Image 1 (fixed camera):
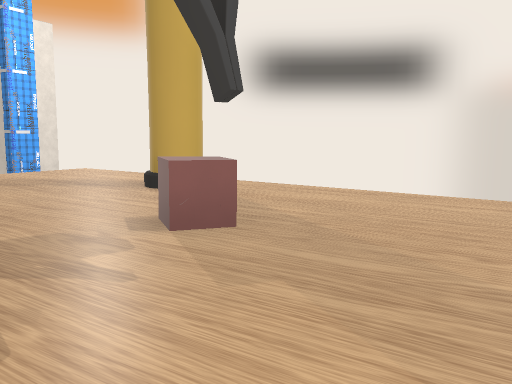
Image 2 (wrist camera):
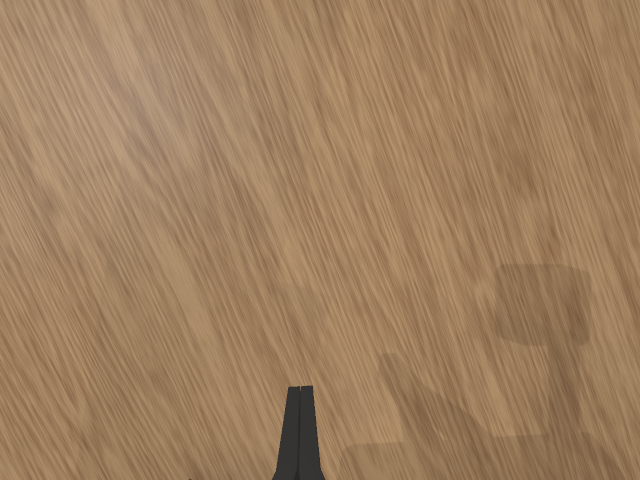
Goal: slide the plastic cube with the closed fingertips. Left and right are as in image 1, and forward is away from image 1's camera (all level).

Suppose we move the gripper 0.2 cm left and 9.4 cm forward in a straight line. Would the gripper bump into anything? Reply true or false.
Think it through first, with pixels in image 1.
Path of the gripper's tip: [228, 96] to [234, 107]
Height above the table: 9.1 cm to 9.1 cm
Nothing is in the way.
Answer: false
